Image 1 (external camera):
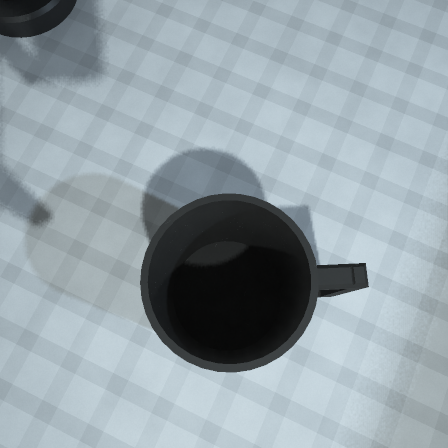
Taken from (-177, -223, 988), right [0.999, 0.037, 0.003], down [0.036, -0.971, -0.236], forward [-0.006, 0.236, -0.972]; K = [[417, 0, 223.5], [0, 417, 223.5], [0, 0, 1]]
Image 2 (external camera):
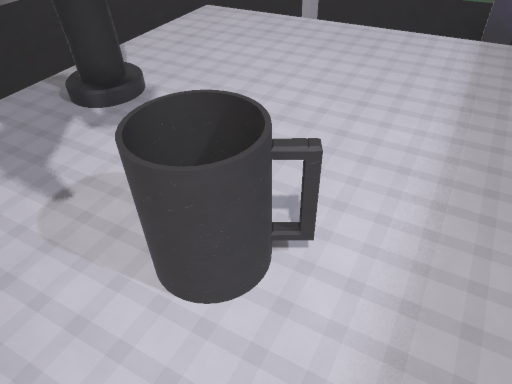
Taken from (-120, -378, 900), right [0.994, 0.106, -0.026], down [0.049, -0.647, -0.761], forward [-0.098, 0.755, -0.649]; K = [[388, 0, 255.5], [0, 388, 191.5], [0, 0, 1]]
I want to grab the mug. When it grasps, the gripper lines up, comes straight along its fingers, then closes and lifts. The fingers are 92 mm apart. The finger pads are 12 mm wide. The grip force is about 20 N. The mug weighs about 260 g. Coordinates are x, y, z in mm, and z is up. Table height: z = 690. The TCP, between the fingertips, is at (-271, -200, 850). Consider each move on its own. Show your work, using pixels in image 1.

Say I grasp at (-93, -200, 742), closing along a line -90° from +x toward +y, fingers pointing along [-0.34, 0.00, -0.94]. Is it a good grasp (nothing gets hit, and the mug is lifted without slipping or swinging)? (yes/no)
Open fingertips: (372, 371) and (365, 213)
Their height above the table: 52 mm
Way in: clear.
Between the pads: nothing. They close 9 mm to the side of it.
Answer: no

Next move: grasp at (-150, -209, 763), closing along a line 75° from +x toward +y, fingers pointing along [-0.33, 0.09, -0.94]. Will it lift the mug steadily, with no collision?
Open fingertips: (251, 387) and (297, 219)
Their height above the table: 73 mm
Way in: clear.
The fingers overlap it by 35 mm from their tips.
Width at the pads: 69 mm
Once gripped, the pads press on it head-on.
Weight: about 260 g
Center of mass: (238, 288)
The pads can hold that.
Answer: Yes.

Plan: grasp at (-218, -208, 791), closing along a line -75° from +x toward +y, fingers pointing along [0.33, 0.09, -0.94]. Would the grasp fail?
Open fingertips: (119, 195) and (154, 389)
Their height above the table: 101 mm
Way in: clear.
The fingers overlap it by 3 mm from their tips.
They meet a corner or a slope.
That's too steep for friction to hold.
Answer: Yes.

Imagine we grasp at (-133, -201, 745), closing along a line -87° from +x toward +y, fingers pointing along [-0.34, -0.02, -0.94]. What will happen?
Open fingertips: (295, 210) and (304, 371)
Their height above the table: 55 mm
Way in: clear.
The fingers overlap it by 42 mm from their tips.
Width at the pads: 11 mm
Once gripped, the pads press on it head-on.
Weight: about 260 g
Center of mass: (238, 288)
The pads can hold that.
Answer: It's held firmly, and lifts cleanly.
